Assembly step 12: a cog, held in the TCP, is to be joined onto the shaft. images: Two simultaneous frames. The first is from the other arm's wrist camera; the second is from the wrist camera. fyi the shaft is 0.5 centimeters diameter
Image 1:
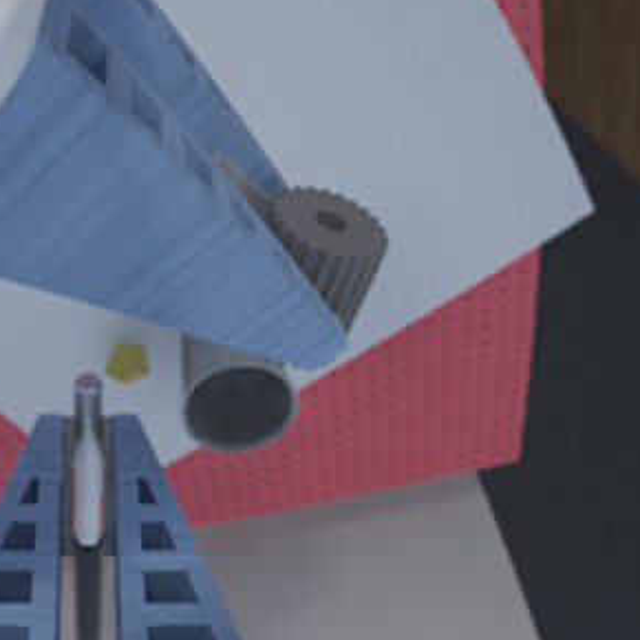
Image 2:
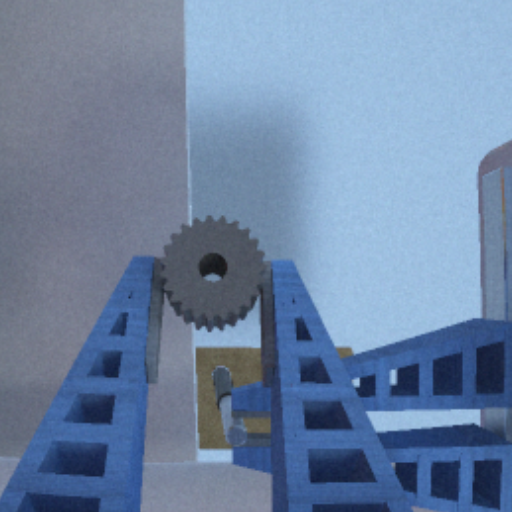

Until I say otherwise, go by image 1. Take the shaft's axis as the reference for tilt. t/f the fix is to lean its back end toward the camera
true

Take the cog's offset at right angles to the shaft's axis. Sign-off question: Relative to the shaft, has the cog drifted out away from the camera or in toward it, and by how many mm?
Out away from the camera, 11 mm

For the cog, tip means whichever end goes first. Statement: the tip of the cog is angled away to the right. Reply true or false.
false

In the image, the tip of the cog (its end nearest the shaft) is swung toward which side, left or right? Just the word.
left
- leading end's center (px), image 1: [287, 328]
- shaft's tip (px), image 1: [88, 381]
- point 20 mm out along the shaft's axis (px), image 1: [88, 289]
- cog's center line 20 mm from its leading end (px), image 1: [325, 234]
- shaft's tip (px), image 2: [236, 436]
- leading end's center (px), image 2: [212, 286]
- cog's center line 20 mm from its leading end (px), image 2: [212, 269]
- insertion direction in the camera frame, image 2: [-0.03, 0.07, 1.00]
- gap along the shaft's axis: 8 mm
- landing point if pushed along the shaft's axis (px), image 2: [211, 286]
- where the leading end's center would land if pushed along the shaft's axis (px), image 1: [280, 359]

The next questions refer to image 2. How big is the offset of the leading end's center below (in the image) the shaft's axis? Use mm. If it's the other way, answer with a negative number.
-34

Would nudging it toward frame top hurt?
Yes
